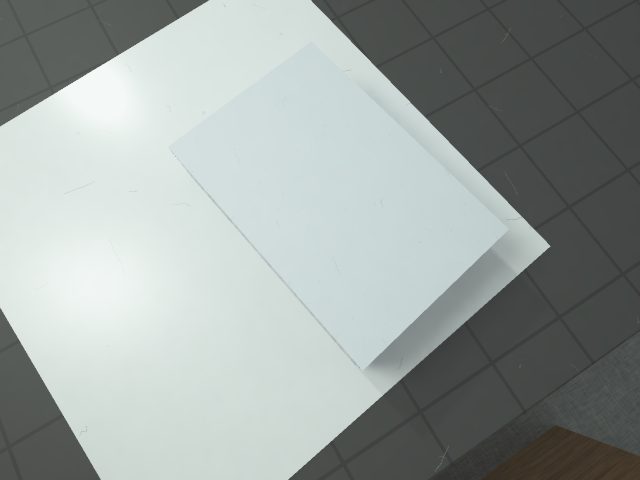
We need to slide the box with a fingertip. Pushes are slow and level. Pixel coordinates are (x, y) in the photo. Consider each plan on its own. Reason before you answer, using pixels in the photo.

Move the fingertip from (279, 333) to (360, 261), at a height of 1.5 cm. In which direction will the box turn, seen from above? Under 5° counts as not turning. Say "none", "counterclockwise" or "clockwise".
Center of mass: (332, 200)
Looking along the push, its line passes 3.8 cm right of the center of mass.
Pushing on the right turns it counterclockwise.
Answer: counterclockwise

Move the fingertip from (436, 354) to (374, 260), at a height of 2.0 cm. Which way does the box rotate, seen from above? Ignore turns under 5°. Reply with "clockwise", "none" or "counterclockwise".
Center of mass: (332, 200)
Looking along the push, its line passes 0.1 cm right of the center of mass.
That leaves almost no lever to turn it.
Answer: none

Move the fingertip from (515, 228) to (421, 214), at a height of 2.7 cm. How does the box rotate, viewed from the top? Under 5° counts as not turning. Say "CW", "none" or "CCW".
Center of mass: (332, 200)
Looking along the push, its line passes 0.3 cm left of the center of mass.
The fingertip meets that side 50° from head-on, so it slides along it, and the force ends up left of the center of mass.
That turns it clockwise.
Answer: CW

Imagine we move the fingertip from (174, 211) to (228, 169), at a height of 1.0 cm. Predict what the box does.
Center of mass: (332, 200)
Looking along the push, its line passes 6.3 cm left of the center of mass.
Pushing on the left turns it clockwise.
Answer: It slides, and turns clockwise by about 10° (seen from above).

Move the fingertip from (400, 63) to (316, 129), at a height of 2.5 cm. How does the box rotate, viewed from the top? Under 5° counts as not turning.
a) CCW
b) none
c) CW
Center of mass: (332, 200)
Looking along the push, its line passes 4.0 cm right of the center of mass.
Pushing on the right turns it counterclockwise.
Answer: a

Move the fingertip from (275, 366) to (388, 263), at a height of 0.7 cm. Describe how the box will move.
Center of mass: (332, 200)
Looking along the push, its line passes 5.0 cm right of the center of mass.
Pushing on the right turns it counterclockwise.
Answer: It slides, and turns counterclockwise by about 25° (seen from above).
